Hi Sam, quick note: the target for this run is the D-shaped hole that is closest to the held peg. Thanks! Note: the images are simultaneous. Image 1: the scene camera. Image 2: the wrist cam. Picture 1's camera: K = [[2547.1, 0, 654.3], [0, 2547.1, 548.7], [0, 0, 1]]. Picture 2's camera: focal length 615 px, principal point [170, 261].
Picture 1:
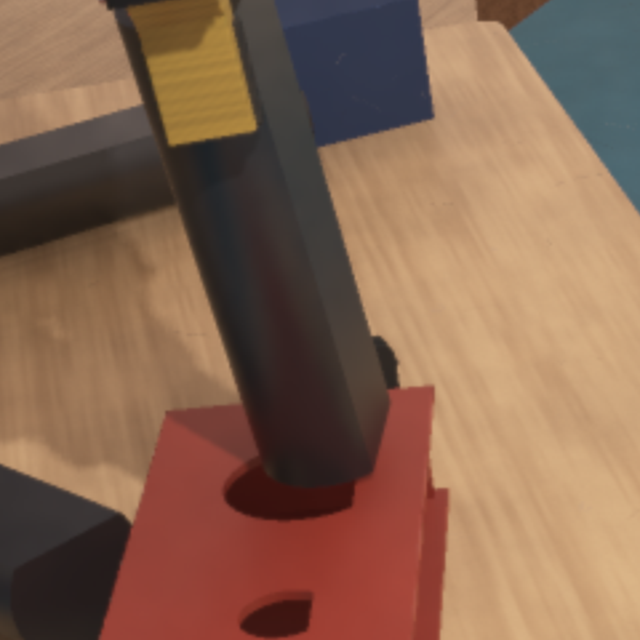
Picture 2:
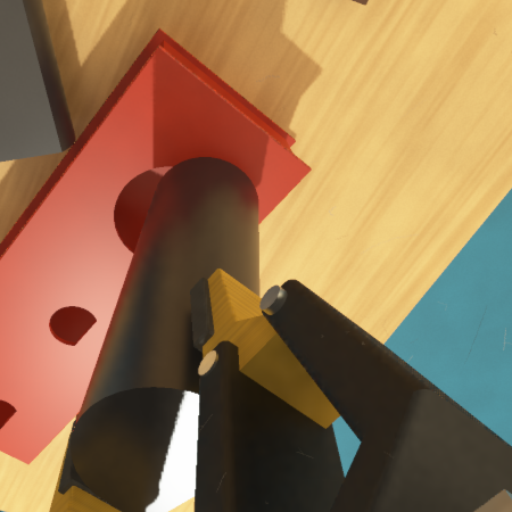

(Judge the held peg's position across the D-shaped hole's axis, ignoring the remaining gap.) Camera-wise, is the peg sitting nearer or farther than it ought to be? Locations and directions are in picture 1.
farther

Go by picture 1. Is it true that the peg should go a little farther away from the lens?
No

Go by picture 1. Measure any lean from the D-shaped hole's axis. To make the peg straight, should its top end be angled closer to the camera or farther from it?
It should be angled farther from the camera.

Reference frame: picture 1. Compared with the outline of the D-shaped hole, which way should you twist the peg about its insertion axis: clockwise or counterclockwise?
Twist it counterclockwise.

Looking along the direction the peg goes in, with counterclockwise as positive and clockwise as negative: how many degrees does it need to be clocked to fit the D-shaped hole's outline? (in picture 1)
6°

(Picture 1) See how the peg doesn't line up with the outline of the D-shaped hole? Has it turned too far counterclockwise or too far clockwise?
clockwise

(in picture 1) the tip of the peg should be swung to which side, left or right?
left

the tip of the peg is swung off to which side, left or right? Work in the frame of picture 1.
right

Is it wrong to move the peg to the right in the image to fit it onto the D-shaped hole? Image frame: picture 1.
Yes
